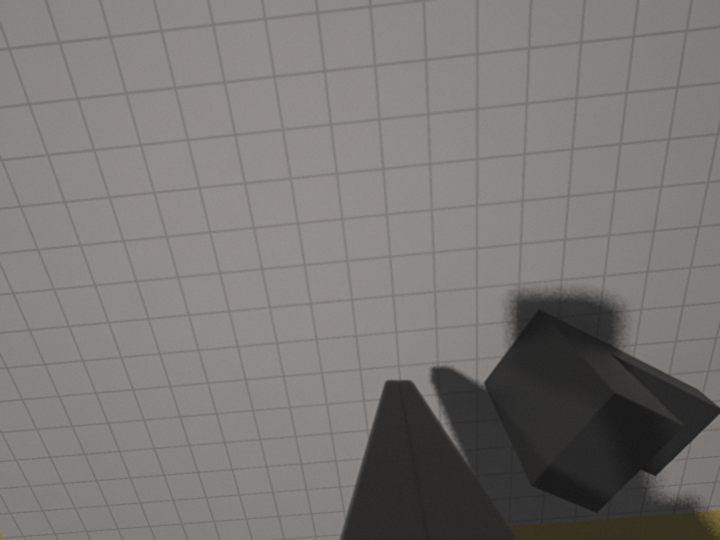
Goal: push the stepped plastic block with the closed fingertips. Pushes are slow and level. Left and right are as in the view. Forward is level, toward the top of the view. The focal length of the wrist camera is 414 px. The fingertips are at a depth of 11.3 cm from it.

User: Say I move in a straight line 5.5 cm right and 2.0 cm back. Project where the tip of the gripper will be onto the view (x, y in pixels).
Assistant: (585, 442)

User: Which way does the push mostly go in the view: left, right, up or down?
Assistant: right

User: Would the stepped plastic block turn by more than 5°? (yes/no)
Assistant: no

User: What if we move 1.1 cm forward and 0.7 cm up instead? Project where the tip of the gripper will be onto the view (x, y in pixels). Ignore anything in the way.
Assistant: (402, 366)

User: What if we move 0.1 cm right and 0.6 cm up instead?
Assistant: (405, 400)

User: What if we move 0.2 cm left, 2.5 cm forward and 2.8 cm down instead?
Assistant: (385, 263)

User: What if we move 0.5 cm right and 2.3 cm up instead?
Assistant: (428, 450)

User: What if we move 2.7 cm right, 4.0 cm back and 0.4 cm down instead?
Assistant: (477, 482)
